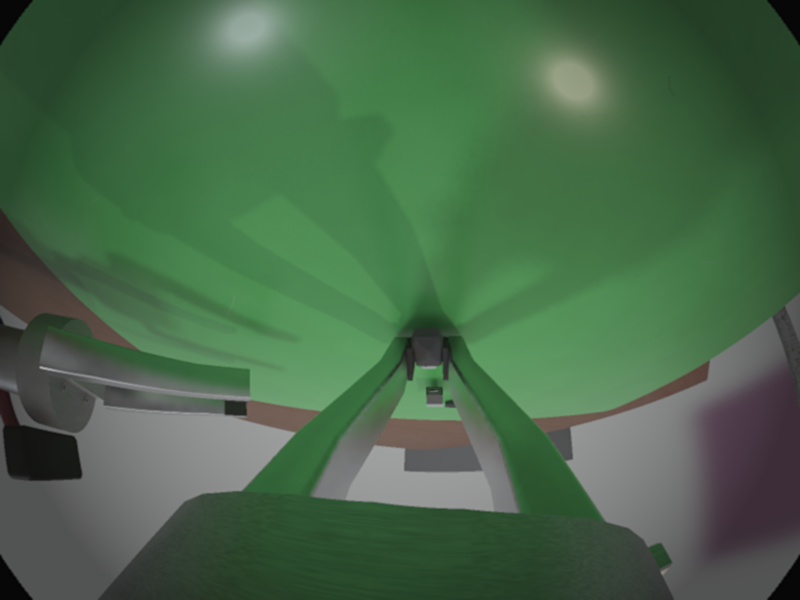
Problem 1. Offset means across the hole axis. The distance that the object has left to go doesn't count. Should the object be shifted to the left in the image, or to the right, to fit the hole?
It should be shifted to the right.
